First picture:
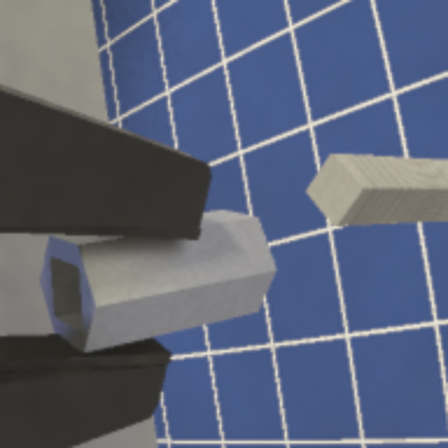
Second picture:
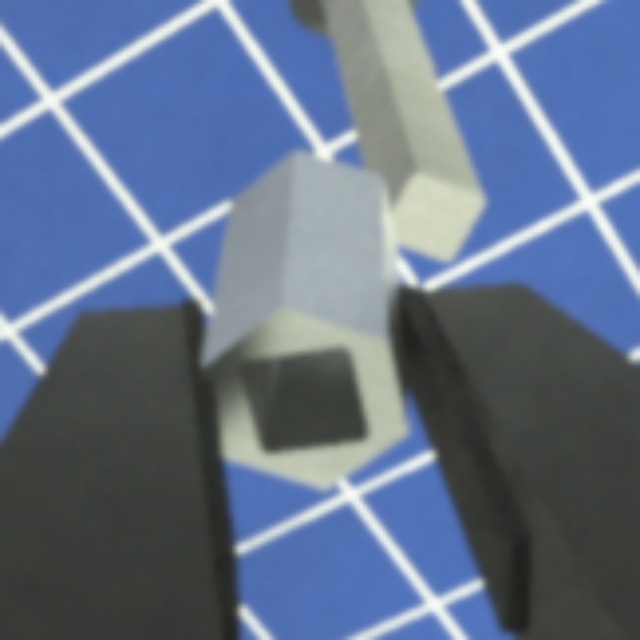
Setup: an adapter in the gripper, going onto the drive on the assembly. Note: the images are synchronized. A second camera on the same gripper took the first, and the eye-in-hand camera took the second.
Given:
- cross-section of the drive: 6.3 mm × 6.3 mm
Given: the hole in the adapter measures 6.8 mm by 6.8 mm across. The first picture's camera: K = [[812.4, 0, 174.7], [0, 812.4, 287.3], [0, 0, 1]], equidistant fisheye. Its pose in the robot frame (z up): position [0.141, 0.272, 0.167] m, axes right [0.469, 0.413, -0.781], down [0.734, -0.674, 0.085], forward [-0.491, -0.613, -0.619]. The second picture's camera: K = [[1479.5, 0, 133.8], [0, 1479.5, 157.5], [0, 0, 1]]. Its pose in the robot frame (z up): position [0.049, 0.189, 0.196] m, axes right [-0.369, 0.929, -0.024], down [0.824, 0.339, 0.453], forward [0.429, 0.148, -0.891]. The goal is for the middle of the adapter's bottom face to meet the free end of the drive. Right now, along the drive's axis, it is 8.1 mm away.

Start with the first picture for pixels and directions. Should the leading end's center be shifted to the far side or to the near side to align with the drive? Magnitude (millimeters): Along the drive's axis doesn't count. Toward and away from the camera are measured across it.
near side, 7.7 mm

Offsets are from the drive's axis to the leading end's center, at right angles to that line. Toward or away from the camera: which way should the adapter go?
Toward the camera

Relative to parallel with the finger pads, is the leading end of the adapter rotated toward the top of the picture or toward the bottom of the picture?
up

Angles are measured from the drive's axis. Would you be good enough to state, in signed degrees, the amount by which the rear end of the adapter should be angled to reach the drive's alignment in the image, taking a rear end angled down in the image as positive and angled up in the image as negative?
-5°

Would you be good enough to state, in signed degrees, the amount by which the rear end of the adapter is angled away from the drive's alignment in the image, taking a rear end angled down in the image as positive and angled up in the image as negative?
+5°

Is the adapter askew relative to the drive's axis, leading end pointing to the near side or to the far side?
near side

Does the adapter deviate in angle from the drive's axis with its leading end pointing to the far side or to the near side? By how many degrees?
near side, 5 degrees
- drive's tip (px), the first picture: (333, 189)
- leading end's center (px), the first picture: (242, 259)
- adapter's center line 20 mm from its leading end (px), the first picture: (92, 288)
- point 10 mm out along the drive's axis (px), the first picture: (274, 189)
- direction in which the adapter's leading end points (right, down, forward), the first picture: [0.83, -0.17, 0.54]
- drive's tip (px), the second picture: (432, 218)
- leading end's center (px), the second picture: (314, 226)
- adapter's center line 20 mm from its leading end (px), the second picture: (306, 373)
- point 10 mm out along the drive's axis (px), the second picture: (453, 285)
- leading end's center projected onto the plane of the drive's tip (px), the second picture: (305, 174)
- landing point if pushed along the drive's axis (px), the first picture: (289, 255)

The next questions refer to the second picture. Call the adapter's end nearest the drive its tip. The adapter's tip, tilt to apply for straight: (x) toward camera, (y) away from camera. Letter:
x

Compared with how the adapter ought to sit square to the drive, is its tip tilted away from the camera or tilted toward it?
Away from the camera
